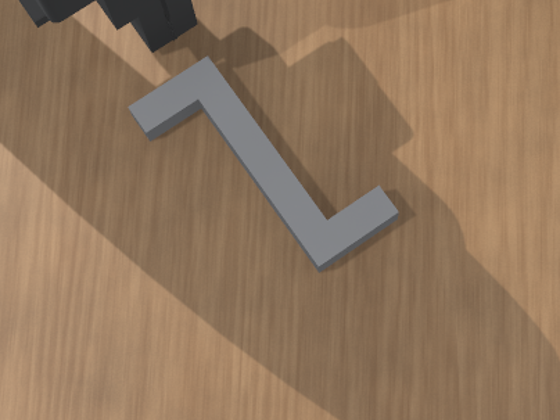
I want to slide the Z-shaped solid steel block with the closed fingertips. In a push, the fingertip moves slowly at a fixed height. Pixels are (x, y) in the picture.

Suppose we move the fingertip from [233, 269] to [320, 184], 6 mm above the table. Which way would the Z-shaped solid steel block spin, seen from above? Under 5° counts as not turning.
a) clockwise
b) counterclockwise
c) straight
b
